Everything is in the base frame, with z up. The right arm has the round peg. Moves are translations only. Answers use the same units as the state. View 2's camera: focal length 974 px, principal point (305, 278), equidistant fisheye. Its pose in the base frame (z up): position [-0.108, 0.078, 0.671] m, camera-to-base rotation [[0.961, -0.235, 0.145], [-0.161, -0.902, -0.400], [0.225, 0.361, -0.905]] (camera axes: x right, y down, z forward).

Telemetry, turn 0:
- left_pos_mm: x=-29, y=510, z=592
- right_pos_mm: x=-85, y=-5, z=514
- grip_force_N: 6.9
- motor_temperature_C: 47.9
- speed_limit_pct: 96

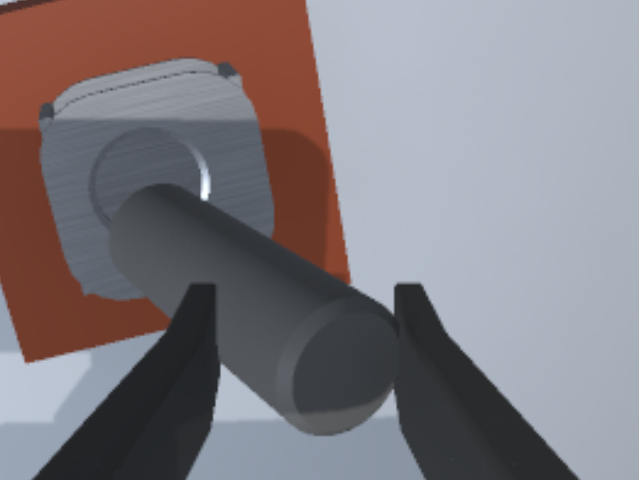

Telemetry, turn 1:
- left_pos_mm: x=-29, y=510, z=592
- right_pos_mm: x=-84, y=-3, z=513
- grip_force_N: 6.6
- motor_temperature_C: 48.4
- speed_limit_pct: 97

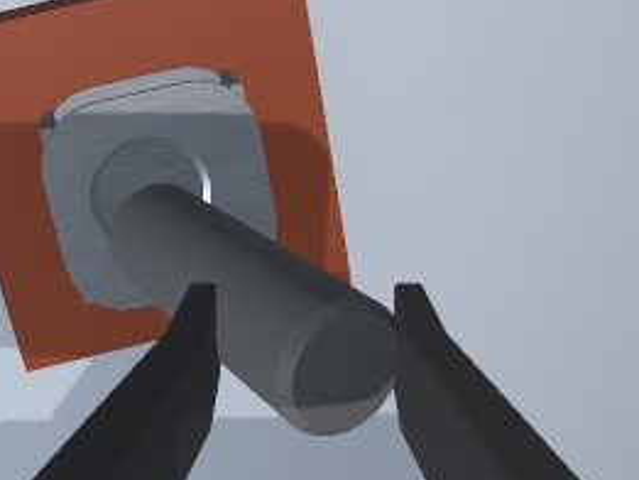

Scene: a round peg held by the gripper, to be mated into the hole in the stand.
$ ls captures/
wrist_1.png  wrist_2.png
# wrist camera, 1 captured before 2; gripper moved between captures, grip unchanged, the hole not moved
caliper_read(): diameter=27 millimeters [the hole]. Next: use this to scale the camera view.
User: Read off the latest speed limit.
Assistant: 97%
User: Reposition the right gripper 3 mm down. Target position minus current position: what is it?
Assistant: x=0, y=0, z=-3
